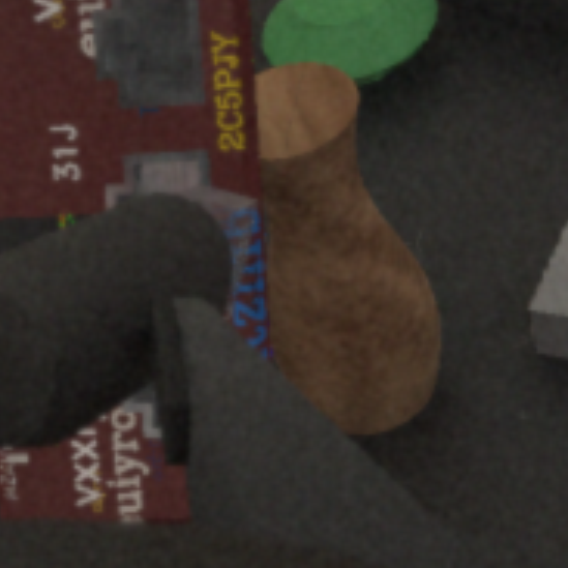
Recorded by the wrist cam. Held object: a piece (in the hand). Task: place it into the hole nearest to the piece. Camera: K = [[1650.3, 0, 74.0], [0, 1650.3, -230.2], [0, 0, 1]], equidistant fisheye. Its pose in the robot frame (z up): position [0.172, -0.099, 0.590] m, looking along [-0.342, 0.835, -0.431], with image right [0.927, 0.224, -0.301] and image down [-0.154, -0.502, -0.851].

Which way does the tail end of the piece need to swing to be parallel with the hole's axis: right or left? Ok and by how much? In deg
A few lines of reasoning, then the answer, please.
Tip at [218, 244]
30 mm back along its center line: [99, 311]
If it were straight, that would be at [212, 346]
The difference has a component of 116.3 px left
At about 11.66 px/mm, that's 116.3 / 11.66 = 10.0 mm
Its tail end leans asin(10.0 / 30) = 19° that way, so its tip points right
Answer: right, 19°
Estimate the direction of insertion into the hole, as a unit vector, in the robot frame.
[-0.24, 0.86, -0.45]
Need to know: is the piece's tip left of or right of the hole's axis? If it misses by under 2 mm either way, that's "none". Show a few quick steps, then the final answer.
Tip at [218, 244], hole at [169, 215]
Gap along the axis ≈ 11.1 mm
Pushed straight in, it lands at [220, 214]
Its miss has a component of 50.0 px right
Scale that way ≈ 9.14 px/mm
Offset = 50.0 / 9.14 = 5.5 mm
Answer: right
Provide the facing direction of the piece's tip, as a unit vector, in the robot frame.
[0.07, 0.82, -0.57]
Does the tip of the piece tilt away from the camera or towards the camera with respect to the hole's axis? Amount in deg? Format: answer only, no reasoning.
away, 3°
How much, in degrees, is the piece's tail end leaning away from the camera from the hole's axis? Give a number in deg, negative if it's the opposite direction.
-3
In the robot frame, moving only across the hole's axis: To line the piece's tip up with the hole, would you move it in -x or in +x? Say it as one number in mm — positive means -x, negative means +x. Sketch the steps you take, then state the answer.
Move right ≈ -5.5 mm, along [0.94, 0.09, -0.33]
Move away from the camera ≈ 0.6 mm, along [-0.25, -0.50, -0.83]
x: -5.5 × 0.94 + 0.6 × -0.25 = -5.3 mm
Answer: 5.3
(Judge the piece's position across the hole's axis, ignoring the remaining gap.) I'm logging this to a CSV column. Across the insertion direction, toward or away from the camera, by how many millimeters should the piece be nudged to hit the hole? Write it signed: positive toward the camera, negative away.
-0.6
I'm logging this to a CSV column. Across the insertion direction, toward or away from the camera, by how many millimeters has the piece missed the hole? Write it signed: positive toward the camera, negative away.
0.6
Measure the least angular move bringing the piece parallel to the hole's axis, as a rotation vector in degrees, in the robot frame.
[8, 10, 15]
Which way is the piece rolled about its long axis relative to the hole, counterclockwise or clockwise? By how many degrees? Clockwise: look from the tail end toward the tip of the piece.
clockwise, 15°
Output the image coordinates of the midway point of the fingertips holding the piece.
[43, 326]
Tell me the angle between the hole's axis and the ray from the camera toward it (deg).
16°
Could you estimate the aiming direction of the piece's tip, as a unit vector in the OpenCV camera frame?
[0.42, 0.07, 0.90]
